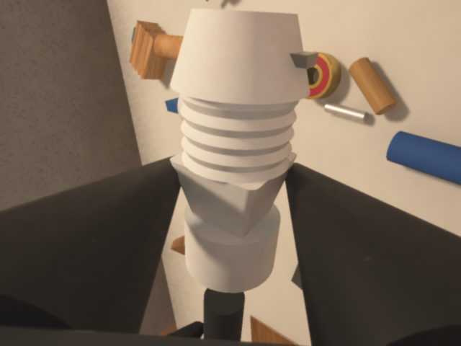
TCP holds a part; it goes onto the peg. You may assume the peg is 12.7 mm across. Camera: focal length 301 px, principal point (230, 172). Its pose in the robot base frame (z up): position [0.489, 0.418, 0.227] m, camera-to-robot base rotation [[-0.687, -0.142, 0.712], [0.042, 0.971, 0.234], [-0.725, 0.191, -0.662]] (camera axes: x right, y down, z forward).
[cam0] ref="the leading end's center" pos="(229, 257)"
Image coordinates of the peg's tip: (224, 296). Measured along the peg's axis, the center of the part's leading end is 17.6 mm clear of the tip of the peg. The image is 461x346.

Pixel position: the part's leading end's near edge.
(227, 293)
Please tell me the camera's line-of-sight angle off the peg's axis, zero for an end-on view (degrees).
40 degrees
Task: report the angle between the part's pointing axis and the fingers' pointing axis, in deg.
92 degrees
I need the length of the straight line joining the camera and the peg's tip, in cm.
10.0 cm
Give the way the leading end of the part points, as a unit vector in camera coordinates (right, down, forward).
[-0.05, 0.88, 0.47]
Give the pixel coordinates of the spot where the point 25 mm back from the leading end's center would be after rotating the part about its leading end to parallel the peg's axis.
(234, 178)
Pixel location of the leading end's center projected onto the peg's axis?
(226, 253)
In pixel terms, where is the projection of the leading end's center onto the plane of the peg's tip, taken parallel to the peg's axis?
(227, 301)
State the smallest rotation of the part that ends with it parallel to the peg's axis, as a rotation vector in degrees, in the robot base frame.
[0, 0, 0]
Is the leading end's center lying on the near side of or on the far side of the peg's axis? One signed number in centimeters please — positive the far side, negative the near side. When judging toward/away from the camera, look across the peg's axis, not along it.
-0.2
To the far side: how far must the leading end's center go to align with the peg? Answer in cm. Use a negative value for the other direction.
0.2
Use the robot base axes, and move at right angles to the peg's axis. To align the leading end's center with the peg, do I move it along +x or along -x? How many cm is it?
+x, 0.2 cm
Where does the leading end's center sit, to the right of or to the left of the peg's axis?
Right
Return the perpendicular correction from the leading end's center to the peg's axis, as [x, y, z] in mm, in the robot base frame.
[1.7, -0.5, -0.5]
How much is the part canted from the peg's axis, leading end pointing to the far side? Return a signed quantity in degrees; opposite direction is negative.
0
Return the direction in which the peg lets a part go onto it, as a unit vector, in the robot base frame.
[0.24, 0.96, -0.11]
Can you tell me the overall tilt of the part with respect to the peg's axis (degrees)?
0 degrees
